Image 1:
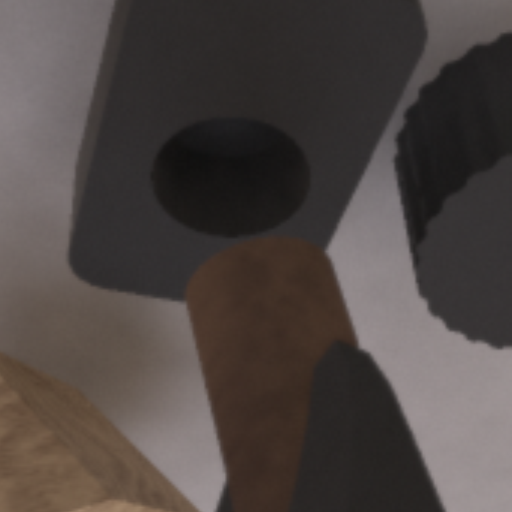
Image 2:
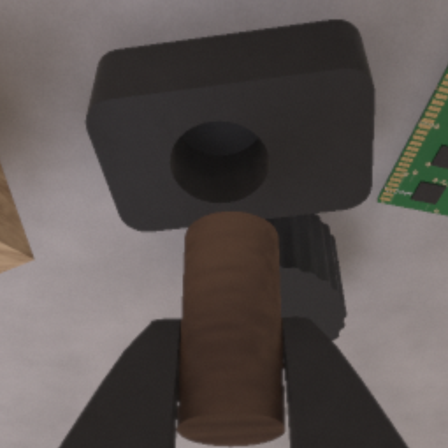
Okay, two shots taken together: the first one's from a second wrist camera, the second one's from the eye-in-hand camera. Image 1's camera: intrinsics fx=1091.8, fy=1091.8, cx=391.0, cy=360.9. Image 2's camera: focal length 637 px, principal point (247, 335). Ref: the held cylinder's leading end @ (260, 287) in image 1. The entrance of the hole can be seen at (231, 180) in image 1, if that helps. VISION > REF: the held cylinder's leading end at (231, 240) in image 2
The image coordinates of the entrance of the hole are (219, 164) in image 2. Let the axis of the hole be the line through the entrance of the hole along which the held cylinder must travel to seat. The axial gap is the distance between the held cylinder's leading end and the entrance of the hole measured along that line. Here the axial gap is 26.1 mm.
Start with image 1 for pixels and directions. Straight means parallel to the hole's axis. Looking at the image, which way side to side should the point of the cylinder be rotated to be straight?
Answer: Right
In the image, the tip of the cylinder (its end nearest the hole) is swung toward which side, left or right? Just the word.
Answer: left
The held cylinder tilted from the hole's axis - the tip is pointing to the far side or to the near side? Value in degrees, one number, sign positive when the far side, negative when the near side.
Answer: -6
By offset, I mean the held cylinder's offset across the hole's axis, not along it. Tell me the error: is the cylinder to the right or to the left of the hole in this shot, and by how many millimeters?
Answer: To the right, 3.7 millimeters
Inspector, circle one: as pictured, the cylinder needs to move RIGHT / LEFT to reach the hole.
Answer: Left
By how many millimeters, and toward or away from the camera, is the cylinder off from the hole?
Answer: 1.4 mm toward the camera.
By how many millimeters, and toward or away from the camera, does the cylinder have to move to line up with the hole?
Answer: 1.4 mm away from the camera.
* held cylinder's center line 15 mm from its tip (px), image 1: (283, 366)
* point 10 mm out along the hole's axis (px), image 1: (233, 221)
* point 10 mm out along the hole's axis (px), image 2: (219, 189)
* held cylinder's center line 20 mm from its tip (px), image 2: (231, 312)
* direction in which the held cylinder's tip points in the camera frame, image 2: [-0.01, -0.89, 0.45]
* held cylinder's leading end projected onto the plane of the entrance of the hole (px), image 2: (230, 172)
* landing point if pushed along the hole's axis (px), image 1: (253, 173)
